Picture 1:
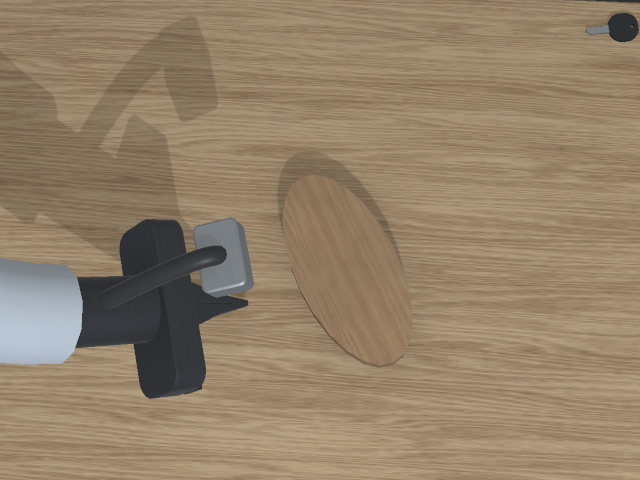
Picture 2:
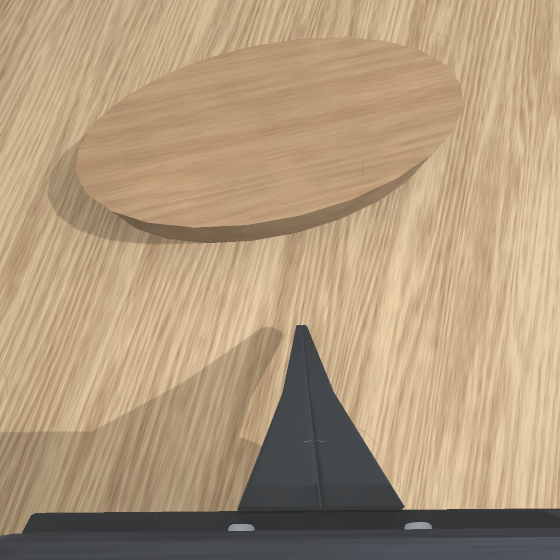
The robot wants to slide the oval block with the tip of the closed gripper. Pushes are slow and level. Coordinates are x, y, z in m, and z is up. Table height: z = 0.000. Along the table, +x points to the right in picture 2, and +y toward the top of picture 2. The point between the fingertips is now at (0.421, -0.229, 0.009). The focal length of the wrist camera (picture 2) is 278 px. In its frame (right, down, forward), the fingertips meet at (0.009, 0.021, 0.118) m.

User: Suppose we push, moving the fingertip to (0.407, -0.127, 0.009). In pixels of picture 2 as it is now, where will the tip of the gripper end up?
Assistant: (270, 114)

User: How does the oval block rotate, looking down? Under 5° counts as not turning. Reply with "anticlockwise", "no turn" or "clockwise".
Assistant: no turn
